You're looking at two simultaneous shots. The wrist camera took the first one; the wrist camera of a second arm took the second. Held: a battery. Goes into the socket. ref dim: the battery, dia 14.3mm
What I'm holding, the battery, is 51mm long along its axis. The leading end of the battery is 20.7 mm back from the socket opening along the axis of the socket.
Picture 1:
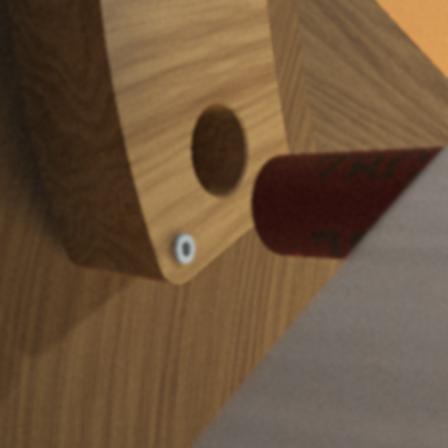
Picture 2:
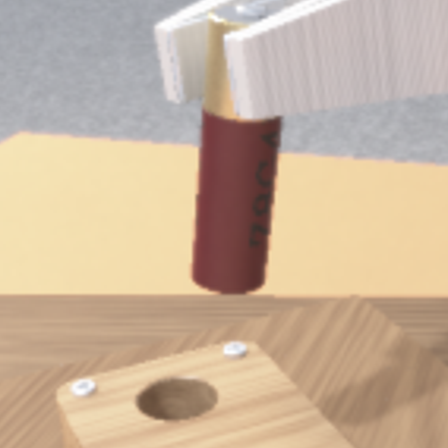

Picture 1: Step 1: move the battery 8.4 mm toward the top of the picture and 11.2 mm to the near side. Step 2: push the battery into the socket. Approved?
No. That move goes the wrong way. Tilt the battery's rear end 8.3 deg to the far side, pivoting on its leading end. Move the battery 8.4 mm toward the top of the picture and 11.2 mm to the far side. Then push it straight in.
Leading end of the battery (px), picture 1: (282, 205)
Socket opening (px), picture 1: (221, 149)
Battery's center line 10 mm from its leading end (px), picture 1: (338, 205)
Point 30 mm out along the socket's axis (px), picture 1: (372, 148)
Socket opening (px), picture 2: (178, 397)
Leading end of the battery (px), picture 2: (228, 279)
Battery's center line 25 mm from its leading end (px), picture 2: (239, 155)
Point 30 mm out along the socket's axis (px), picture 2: (163, 256)
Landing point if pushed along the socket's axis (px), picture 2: (235, 372)
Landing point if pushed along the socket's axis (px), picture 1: (179, 200)
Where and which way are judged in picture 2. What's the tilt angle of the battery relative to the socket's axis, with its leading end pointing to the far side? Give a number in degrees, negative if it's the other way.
1.9
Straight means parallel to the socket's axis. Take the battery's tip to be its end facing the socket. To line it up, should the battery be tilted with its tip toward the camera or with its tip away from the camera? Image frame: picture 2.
Tilt it 1.9° with its tip toward the camera.
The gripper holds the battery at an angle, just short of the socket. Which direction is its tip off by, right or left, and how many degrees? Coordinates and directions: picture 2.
Left, 8.2 degrees
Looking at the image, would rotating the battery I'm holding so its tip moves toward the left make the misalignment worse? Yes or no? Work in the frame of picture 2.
Yes
